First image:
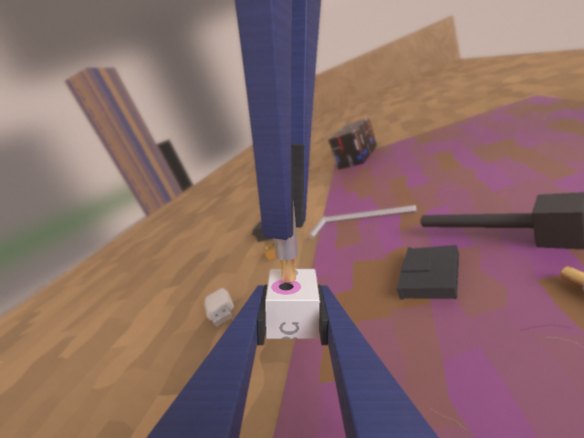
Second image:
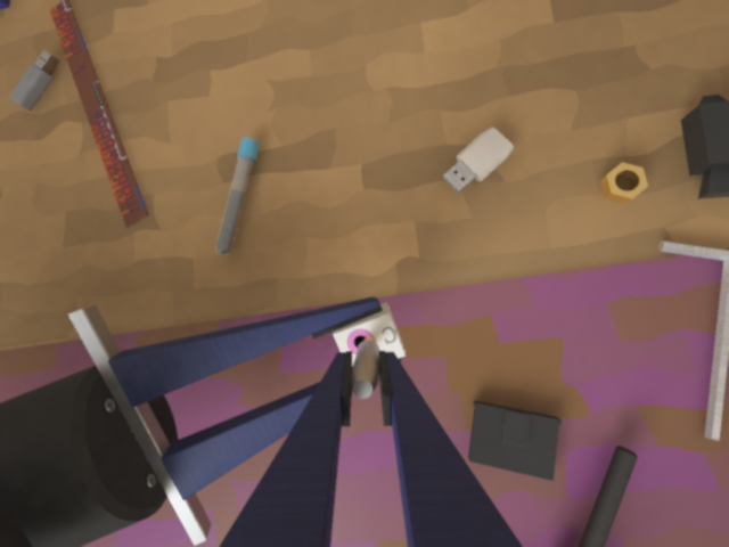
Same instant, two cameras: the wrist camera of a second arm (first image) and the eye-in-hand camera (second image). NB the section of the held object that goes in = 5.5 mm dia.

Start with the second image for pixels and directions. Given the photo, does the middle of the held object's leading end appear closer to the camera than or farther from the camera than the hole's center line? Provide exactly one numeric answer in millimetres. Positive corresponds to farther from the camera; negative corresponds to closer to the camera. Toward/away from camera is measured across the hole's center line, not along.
0

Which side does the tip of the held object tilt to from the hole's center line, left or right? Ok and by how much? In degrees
Right, 4°

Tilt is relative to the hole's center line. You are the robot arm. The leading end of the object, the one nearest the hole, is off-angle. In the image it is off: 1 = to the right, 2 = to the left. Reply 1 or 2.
1

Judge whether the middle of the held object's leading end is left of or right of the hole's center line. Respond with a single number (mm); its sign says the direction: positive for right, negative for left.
4

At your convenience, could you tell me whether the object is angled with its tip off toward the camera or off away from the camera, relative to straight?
Away

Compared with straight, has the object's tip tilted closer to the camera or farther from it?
Farther from the camera.
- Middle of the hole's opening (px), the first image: x=286, y=286
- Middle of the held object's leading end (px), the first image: x=289, y=280
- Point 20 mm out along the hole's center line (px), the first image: x=285, y=237
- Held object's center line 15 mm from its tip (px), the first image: x=285, y=245
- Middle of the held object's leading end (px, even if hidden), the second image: x=370, y=342
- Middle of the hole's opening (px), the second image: x=360, y=342
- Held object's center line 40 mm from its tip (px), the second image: x=363, y=384
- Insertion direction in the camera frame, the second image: [-0.01, -0.19, 0.98]
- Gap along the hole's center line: 1 mm
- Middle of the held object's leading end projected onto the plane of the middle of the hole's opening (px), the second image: x=370, y=341
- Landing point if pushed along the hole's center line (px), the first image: x=289, y=282
